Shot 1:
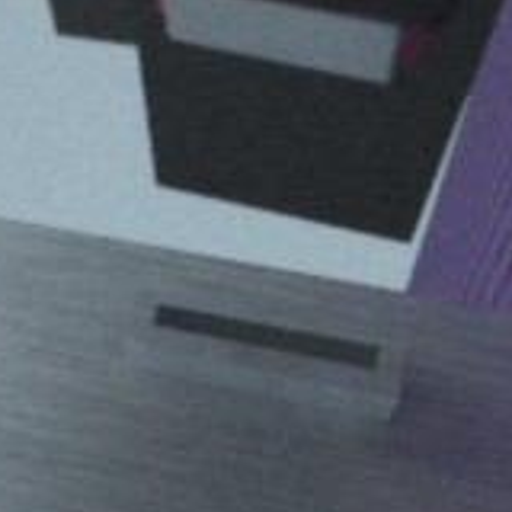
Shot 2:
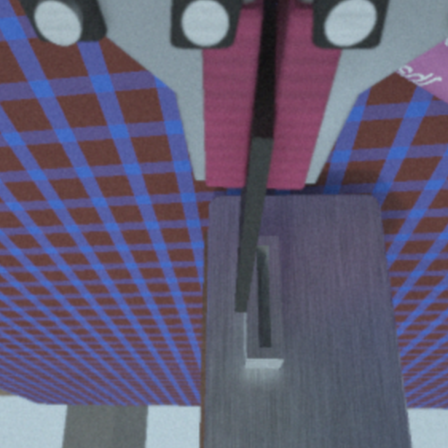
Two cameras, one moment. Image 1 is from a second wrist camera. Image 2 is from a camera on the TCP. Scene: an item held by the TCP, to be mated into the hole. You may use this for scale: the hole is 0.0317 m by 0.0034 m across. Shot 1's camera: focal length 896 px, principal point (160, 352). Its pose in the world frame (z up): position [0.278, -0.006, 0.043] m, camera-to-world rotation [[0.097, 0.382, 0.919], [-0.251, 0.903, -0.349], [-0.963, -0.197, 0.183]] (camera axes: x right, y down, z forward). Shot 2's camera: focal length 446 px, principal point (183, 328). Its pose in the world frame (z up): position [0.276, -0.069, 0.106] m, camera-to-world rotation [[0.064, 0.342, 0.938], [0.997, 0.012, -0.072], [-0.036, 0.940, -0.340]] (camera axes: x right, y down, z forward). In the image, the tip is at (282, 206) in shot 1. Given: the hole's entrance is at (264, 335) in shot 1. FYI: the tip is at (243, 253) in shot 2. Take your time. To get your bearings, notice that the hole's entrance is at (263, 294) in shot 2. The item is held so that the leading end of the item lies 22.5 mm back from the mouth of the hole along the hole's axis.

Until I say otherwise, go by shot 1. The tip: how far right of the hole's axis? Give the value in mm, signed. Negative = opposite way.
1.6
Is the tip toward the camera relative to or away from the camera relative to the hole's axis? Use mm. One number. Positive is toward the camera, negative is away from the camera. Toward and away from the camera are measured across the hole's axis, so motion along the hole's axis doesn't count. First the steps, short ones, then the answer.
Shot 1: tip at (282, 206), hole at (264, 335)
Shot 2: tip at (243, 253), hole at (263, 294)
Let g be the gap along the axis, d the offset away from shot 1's camera, and s the offset to the right in shot 1
s ≈ 1.6 mm
In shot 1 it looks 15.4 mm out along the axis: 0.4 g + 0.92 d - 0.01 s = 15.4
In shot 2 it looks 8.3 mm out along the axis: 0.42 g - 0.37 d + 0.83 s = 8.3
Solving: g = 22.7 mm, d = 6.9 mm
So: -6.9
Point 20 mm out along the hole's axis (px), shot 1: (266, 268)
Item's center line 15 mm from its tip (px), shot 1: (290, 129)
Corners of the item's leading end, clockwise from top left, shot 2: (240, 199), (250, 200), (246, 312), (234, 312)
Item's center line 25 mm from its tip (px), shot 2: (250, 183)
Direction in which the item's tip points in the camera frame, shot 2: [0.07, 0.37, 0.93]
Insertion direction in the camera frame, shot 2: [0.06, 0.34, 0.94]
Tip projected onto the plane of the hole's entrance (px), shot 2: (238, 292)
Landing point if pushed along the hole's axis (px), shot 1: (278, 290)
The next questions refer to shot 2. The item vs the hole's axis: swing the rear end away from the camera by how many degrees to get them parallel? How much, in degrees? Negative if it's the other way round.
-1
